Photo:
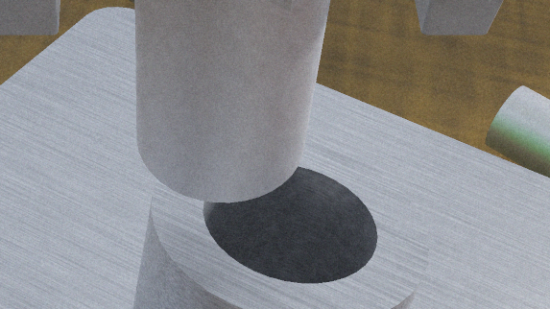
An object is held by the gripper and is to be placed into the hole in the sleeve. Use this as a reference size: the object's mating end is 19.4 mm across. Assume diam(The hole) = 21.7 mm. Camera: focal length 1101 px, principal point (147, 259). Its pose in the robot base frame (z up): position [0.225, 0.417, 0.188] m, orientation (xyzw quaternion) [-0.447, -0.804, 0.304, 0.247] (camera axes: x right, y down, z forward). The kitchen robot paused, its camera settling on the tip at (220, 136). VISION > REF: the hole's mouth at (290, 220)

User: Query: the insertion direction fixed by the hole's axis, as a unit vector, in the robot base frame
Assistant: [0.00, 0.00, -1.00]

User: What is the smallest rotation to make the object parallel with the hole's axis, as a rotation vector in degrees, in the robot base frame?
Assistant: [-1, -13, 0]

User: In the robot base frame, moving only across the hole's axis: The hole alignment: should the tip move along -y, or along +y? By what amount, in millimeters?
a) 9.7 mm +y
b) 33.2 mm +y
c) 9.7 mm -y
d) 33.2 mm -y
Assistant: a

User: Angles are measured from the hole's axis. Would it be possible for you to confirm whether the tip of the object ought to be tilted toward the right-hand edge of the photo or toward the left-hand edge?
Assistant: It ought to be tilted toward the left-hand edge.

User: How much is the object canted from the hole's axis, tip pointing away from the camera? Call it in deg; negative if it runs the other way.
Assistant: 12

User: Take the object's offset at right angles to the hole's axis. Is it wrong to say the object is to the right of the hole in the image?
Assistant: Yes

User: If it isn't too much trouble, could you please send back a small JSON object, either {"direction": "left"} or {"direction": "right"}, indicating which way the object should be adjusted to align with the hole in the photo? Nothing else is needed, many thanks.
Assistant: {"direction": "right"}

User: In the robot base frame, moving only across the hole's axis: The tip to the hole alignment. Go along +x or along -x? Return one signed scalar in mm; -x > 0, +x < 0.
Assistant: 4.1

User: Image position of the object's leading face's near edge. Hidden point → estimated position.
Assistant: (203, 200)

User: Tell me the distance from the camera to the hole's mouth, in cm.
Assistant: 13.6 cm

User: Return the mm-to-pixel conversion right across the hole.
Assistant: 8.2

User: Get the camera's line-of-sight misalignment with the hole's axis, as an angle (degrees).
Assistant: 50

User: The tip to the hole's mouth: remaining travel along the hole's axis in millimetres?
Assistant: 10.8 mm

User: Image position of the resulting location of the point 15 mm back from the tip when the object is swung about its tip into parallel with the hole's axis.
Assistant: (244, 25)

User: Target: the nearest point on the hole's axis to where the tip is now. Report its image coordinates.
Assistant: (310, 151)

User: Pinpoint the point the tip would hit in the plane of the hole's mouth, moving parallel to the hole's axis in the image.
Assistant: (205, 206)

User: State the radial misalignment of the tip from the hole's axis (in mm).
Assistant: 10.5
